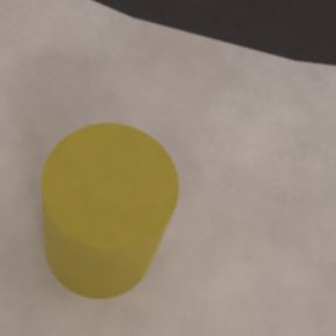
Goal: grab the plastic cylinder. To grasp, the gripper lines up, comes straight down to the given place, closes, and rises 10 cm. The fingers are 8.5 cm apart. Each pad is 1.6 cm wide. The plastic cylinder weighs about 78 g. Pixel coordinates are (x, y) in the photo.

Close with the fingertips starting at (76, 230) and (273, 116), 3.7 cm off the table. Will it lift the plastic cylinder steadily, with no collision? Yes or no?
No
